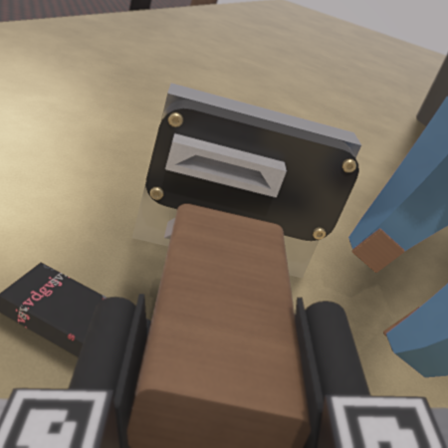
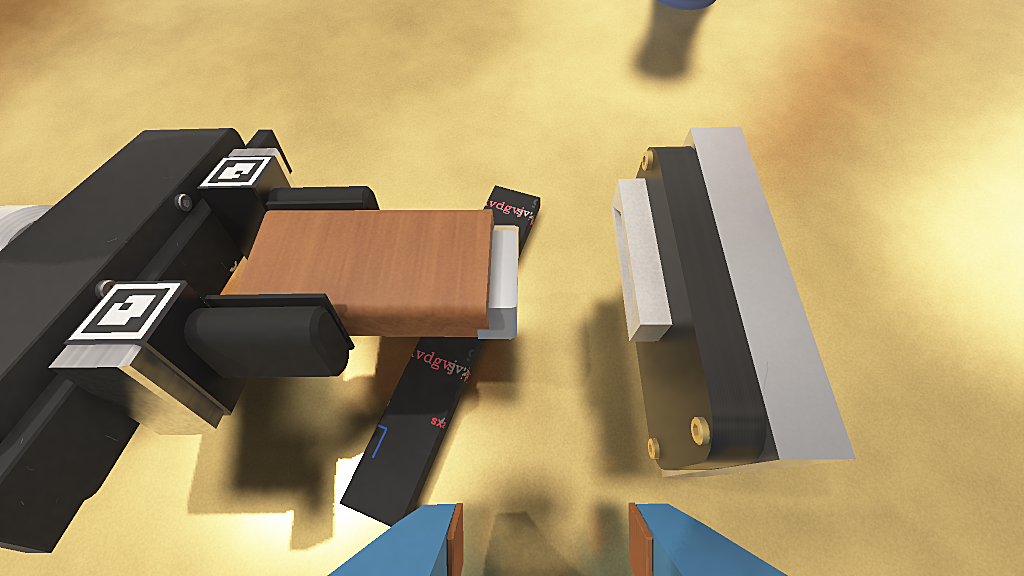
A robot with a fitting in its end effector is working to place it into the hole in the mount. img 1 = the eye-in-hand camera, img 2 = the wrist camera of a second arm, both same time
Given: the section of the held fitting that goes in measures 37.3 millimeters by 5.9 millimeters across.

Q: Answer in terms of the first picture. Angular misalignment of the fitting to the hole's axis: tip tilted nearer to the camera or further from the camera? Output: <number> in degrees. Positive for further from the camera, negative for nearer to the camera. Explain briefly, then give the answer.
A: Tip at (226, 224)
50 mm back along its center line: (220, 346)
If it were straight, that would be at (225, 346)
The difference has a component of 0.3 px nearer to the camera
At about 3.17 px/mm, that's 0.3 / 3.17 = 0.1 mm
Its rear end leans asin(0.1 / 50) = 0° that way
=> 0
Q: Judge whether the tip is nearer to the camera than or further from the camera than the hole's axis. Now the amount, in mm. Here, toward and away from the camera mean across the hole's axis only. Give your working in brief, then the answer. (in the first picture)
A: The first picture: tip at (226, 224), hole at (225, 170)
The second picture: tip at (517, 272), hole at (623, 257)
Let g be the gap along the axis, d the offset away from the first picture's camera, and s the offset to the right in the first picture
s ≈ 0.3 mm
In the first picture it looks 17.7 mm out along the axis: 0.46 g + 0.89 d = 17.7
In the second picture it looks 28.6 mm out along the axis: 0.97 g + 0.16 d - 0.17 s = 28.6
Solving: g = 28.7 mm, d = 5.1 mm
=> 5.1 mm further
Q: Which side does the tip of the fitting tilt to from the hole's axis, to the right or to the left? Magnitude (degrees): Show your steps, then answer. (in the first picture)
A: Tip at (226, 224)
50 mm back along its center line: (220, 346)
If it were straight, that would be at (225, 346)
The difference has a component of 5.3 px to the left
At about 4.32 px/mm, that's 5.3 / 4.32 = 1.2 mm
Its rear end leans asin(1.2 / 50) = 1° that way, so its tip points to the right
=> 1° right
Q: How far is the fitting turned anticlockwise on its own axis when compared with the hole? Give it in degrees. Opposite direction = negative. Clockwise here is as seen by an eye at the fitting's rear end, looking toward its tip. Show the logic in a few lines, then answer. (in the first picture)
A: Across its tip, its midline runs from (175, 213) to (276, 236)
Matched to the hole, that would run from (175, 211) to (275, 237)
So it's rolled about 2° anticlockwise
=> 2
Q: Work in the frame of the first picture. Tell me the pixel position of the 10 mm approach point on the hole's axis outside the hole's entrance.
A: (225, 183)
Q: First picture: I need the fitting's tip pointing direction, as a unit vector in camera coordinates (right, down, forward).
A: [0.04, -0.42, 0.91]
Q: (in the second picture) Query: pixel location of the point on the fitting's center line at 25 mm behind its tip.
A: (428, 272)
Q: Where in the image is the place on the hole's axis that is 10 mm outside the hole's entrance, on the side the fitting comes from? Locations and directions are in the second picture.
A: (586, 257)
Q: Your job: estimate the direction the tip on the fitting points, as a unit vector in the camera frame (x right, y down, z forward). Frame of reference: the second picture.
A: [1.00, 0.00, -0.04]
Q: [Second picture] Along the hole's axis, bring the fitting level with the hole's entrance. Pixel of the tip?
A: (620, 271)
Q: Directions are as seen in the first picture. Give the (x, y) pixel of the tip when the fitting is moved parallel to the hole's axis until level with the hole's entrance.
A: (226, 182)
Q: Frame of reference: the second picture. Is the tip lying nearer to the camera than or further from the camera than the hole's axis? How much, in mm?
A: 3.4 mm further
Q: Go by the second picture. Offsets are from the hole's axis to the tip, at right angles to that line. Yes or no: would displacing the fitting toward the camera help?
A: Yes
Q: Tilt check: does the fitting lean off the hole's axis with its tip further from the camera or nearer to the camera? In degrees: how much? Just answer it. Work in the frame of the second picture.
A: 1° nearer
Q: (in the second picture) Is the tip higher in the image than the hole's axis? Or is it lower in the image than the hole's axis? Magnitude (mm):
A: 3.8 mm lower
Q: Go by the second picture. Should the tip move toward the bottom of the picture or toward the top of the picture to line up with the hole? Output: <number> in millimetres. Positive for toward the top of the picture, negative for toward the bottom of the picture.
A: 3.8
